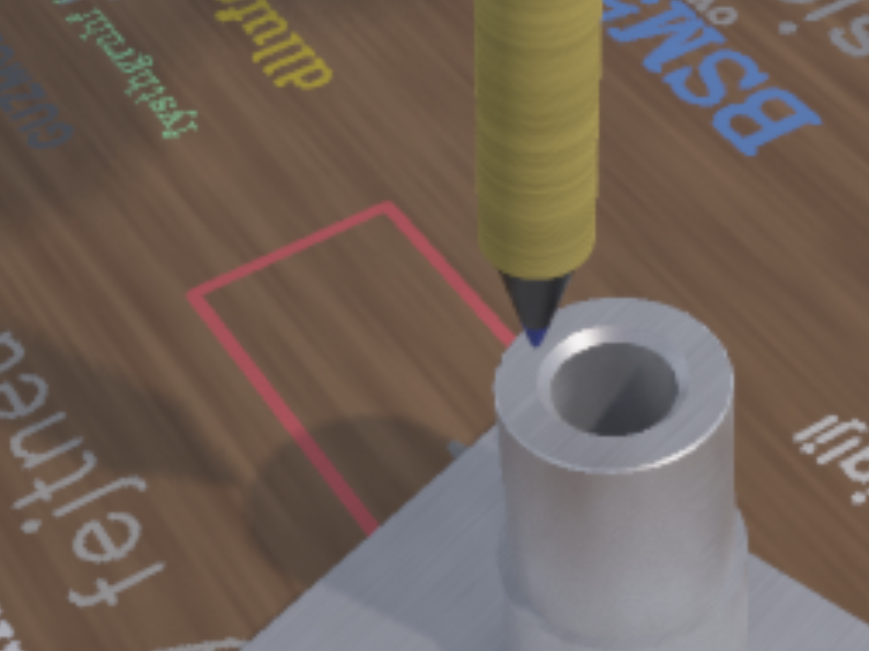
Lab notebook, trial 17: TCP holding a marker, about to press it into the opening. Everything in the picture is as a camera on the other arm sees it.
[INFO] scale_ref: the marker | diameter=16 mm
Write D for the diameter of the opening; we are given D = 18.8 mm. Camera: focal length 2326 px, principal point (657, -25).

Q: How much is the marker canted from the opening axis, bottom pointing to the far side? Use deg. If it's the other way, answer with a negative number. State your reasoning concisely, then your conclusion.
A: Bottom at (535, 343)
50 mm back along its center line: (537, 85)
If it were straight, that would be at (514, 69)
The difference has a component of 16.8 px to the near side
At about 4.83 px/mm, that's 16.8 / 4.83 = 3.5 mm
Its top leans asin(3.5 / 50) = 4° that way, so its bottom points to the far side
Final answer: 4
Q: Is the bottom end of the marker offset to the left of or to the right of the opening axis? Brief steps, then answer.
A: Bottom at (535, 343), opening at (613, 380)
Gap along the axis ≈ 9.4 mm
Pushed straight in, it lands at (539, 389)
Its miss has a component of 74.6 px left
Scale that way ≈ 6.89 px/mm
Offset = 74.6 / 6.89 = 10.8 mm
Final answer: Left
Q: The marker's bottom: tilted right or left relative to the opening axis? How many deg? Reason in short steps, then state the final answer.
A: Bottom at (535, 343)
50 mm back along its center line: (537, 85)
If it were straight, that would be at (514, 69)
The difference has a component of 22.5 px right
At about 7.74 px/mm, that's 22.5 / 7.74 = 2.9 mm
Its top leans asin(2.9 / 50) = 3° that way, so its bottom points left
Final answer: 3° left
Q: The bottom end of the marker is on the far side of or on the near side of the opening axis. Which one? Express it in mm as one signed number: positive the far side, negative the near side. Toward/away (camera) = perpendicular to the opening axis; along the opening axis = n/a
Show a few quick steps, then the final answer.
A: Bottom at (535, 343), opening at (613, 380)
Gap along the axis ≈ 9.4 mm
Pushed straight in, it lands at (539, 389)
Its miss has a component of 4.0 px to the near side
Scale that way ≈ 5.04 px/mm
Offset = 4.0 / 5.04 = 0.8 mm
Final answer: -0.8
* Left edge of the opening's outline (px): (549, 384)
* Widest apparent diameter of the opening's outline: 128 px
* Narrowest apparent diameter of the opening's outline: 94 px
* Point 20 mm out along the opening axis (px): (608, 279)
